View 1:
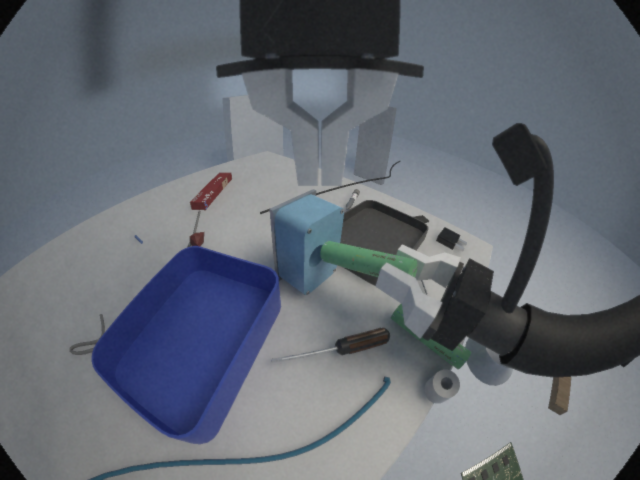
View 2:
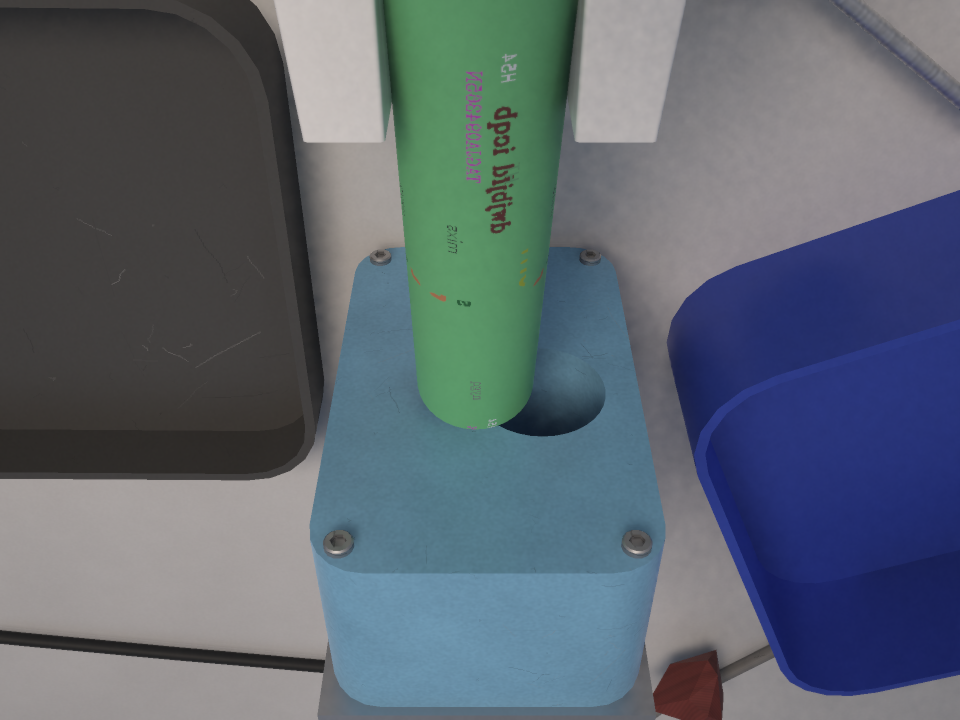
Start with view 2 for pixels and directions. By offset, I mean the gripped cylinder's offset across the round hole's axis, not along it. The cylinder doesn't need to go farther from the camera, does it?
Yes, it does.
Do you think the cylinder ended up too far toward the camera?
Yes
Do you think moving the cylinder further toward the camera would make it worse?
Yes
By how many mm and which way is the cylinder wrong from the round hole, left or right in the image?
13 mm left
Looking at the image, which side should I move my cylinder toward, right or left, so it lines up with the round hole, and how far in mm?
Right, 13 mm
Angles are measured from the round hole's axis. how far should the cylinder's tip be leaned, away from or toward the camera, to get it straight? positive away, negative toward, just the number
-18°
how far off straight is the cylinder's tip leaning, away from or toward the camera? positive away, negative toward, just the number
+18°
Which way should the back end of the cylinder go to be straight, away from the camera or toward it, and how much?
Away from the camera, 18 degrees.
